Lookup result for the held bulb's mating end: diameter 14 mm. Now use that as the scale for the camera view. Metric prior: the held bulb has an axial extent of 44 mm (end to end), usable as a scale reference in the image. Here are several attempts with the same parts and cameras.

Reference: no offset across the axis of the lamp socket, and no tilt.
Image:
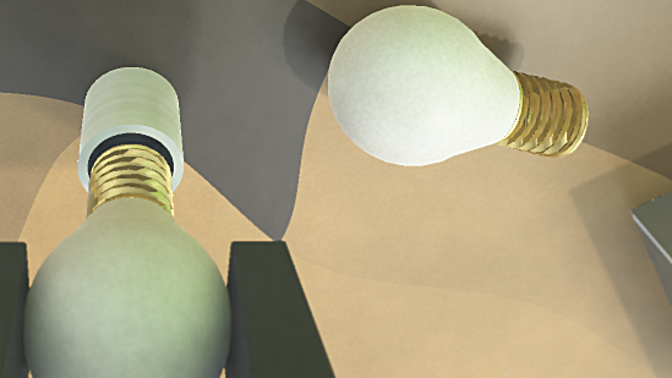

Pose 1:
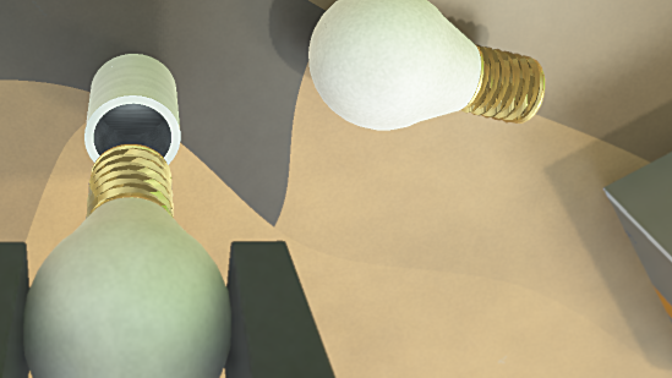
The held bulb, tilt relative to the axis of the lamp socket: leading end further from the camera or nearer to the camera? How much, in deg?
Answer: Nearer, 5°
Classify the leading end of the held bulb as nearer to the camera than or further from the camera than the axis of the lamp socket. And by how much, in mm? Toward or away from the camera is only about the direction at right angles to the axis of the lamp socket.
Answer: Nearer, 2.1 mm
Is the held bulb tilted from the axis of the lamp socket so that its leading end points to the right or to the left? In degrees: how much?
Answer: 0°
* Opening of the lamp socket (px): [132, 138]
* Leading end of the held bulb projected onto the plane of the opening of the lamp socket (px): [131, 128]

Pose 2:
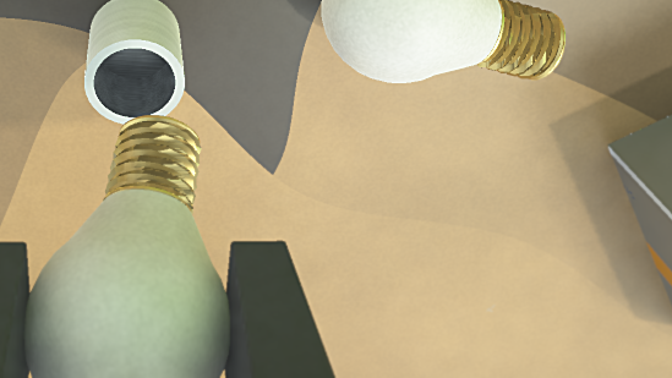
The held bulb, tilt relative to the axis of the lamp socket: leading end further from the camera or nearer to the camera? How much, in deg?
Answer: Nearer, 19°
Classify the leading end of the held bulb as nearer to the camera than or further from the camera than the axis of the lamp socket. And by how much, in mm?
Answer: Further, 0.5 mm
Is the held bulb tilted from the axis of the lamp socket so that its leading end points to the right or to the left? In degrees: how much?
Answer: Right, 10°
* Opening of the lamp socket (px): [134, 83]
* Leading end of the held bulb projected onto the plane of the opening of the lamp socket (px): [157, 85]

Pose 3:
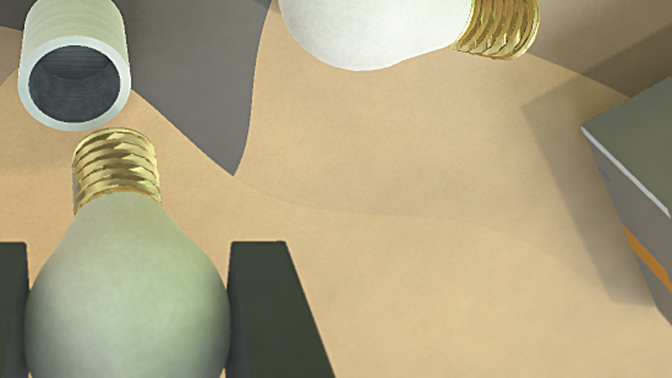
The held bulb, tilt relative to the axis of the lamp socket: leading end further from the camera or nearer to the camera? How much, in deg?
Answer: Nearer, 10°
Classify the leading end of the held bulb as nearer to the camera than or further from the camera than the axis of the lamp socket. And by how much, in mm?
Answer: Further, 11.5 mm
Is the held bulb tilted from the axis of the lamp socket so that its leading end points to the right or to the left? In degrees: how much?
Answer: Left, 1°
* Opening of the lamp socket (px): [74, 85]
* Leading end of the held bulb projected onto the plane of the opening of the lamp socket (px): [112, 140]

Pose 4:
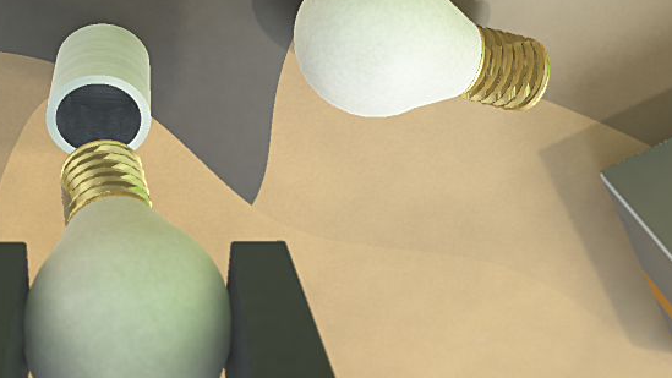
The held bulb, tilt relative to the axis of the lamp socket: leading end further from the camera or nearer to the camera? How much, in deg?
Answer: Nearer, 2°
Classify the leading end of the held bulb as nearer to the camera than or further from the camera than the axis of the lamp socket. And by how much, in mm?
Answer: Further, 4.8 mm
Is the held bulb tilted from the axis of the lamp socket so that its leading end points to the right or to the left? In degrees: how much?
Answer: Left, 10°
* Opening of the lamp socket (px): [98, 119]
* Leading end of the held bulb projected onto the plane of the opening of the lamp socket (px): [102, 142]
